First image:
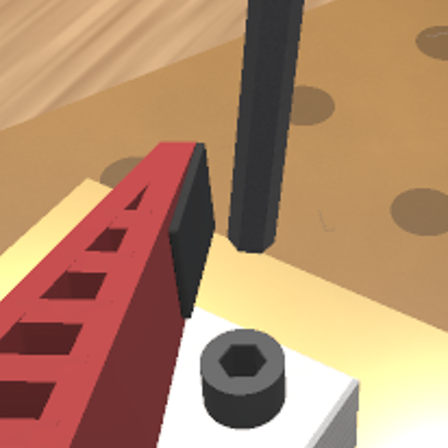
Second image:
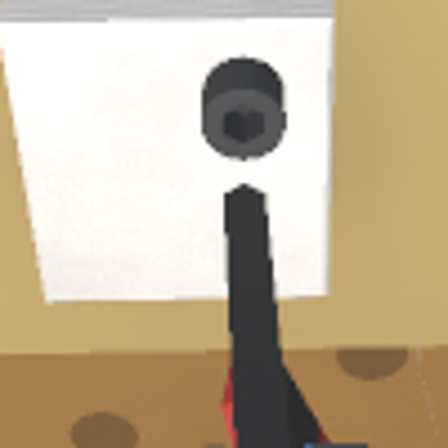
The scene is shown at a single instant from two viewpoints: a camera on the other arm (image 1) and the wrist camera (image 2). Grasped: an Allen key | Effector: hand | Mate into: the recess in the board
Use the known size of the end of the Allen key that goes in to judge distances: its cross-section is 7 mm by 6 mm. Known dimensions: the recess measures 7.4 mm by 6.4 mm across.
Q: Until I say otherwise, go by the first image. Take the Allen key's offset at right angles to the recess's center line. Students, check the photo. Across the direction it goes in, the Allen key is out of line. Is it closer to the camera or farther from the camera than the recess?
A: Farther
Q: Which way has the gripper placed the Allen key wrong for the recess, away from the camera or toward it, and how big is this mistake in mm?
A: Away from the camera, 2.6 mm.
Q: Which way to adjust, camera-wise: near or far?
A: Near.
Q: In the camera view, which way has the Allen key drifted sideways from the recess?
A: To the right
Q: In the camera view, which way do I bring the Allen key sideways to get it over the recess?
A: To the left
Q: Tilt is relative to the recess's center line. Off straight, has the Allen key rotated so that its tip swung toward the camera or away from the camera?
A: Toward the camera
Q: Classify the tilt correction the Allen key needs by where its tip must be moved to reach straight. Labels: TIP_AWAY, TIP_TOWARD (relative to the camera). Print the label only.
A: TIP_AWAY
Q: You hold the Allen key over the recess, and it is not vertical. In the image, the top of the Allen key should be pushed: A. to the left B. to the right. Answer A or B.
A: A
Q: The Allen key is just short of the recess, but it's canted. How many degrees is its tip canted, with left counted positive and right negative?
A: +6°
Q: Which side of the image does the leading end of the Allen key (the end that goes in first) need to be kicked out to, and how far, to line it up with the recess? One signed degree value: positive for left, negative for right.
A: -6°
